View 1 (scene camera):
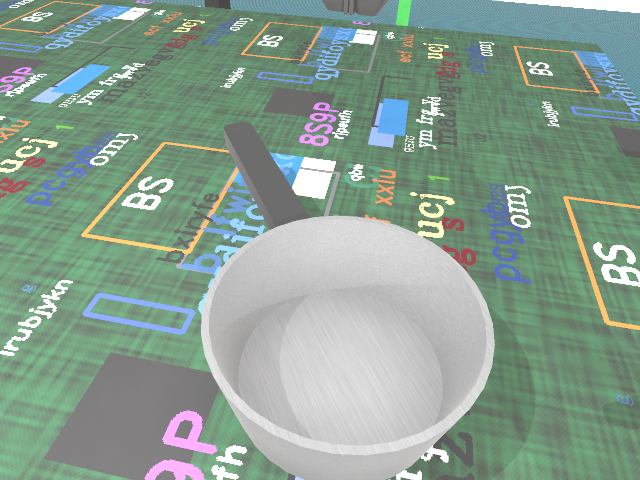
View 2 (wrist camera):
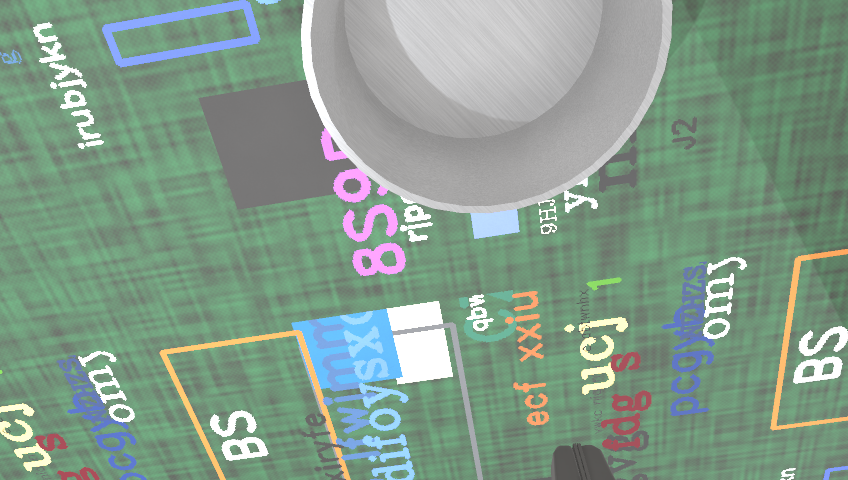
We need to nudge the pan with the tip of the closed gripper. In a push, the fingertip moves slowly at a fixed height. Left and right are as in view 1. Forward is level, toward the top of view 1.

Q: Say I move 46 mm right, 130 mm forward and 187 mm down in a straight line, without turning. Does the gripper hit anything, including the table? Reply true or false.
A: true
